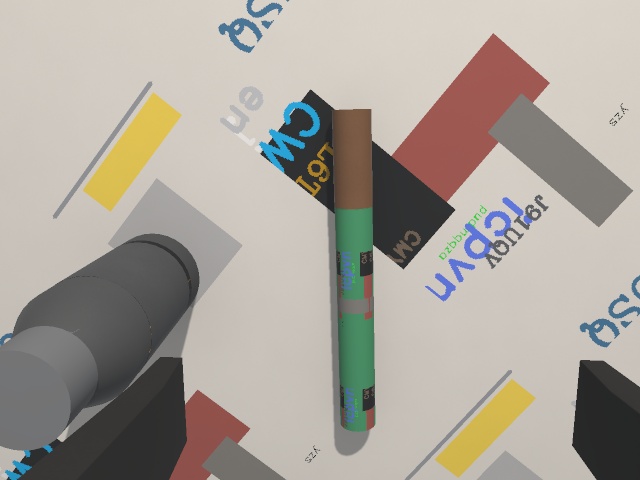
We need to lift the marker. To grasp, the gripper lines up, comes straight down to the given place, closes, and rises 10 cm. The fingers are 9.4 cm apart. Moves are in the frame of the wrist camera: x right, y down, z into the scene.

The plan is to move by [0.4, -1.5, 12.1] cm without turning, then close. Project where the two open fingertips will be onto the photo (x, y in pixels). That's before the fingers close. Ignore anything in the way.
[255, 293] and [468, 294]

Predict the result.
It's held firmly, and lifts cleanly.
